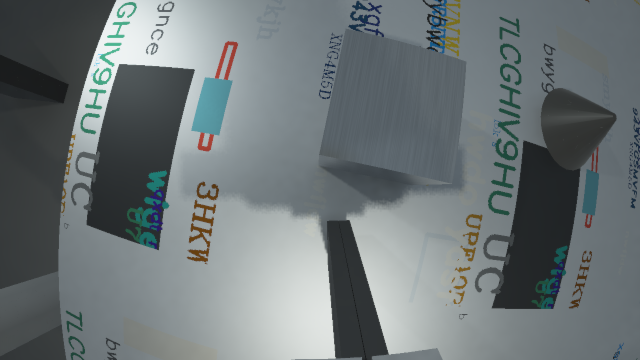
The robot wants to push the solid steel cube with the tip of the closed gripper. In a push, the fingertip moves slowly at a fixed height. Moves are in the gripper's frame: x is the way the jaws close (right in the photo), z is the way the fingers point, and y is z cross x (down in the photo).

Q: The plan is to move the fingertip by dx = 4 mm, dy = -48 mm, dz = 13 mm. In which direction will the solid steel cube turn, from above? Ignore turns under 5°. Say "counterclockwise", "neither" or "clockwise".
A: clockwise

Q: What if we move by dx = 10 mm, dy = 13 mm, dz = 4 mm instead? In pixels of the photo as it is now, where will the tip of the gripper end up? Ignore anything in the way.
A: [356, 260]
